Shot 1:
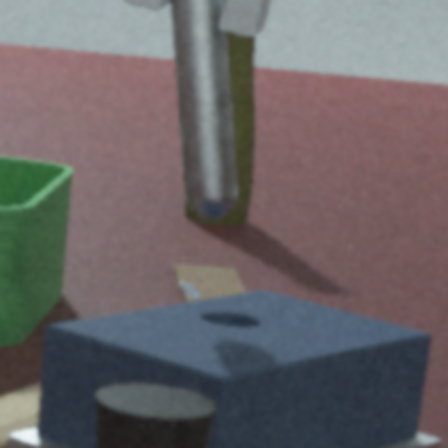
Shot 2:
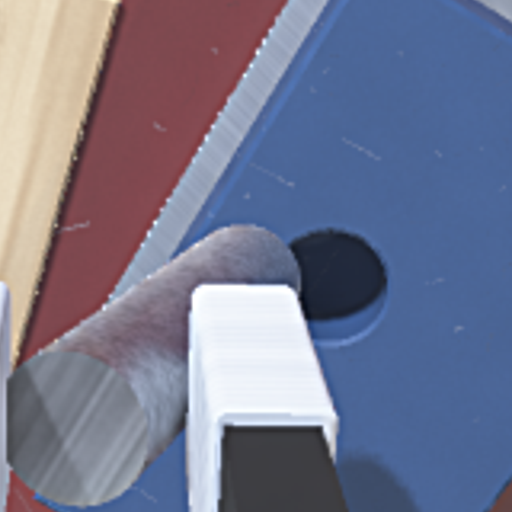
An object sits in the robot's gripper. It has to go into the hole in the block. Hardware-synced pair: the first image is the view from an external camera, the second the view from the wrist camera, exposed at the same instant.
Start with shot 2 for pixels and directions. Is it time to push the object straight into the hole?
No. Tilt the object's rear end 11° right and 2° to the far side, pivoting on its leading end. Shift the object 9.9 mm right and 8.4 mm to the far side. Then push it straight in.
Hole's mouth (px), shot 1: (230, 319)
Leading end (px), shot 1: (212, 218)
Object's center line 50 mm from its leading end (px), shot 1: (199, 29)
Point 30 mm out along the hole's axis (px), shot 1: (243, 209)
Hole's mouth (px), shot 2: (329, 288)
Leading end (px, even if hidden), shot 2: (256, 271)
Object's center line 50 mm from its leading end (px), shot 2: (125, 383)
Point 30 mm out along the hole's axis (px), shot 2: (325, 357)
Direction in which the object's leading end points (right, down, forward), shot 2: [0.31, -0.30, 0.90]
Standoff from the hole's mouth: 25.0 mm
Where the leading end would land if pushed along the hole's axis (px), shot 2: (266, 222)
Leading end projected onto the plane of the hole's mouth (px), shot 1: (202, 307)

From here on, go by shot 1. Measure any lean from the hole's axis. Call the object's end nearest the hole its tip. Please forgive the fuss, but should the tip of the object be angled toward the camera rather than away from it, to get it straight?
No

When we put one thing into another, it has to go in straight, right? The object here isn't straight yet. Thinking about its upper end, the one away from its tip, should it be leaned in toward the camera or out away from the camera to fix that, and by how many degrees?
In toward the camera, 4 degrees.

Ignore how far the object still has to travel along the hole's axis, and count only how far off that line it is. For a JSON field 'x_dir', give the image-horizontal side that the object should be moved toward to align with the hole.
right
